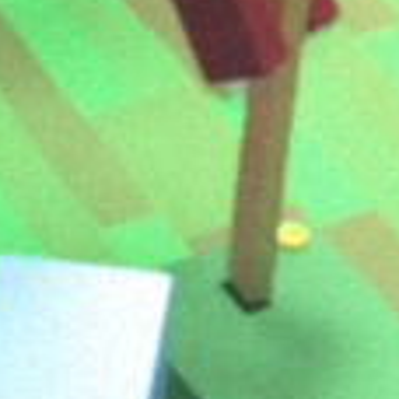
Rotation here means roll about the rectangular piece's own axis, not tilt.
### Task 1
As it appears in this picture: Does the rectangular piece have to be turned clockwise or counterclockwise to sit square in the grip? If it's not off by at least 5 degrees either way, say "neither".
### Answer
counterclockwise
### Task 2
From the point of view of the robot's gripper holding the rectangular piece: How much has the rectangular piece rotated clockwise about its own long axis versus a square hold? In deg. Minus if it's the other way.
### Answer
29.6
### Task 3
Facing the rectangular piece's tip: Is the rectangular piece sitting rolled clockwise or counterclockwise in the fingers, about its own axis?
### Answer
counterclockwise
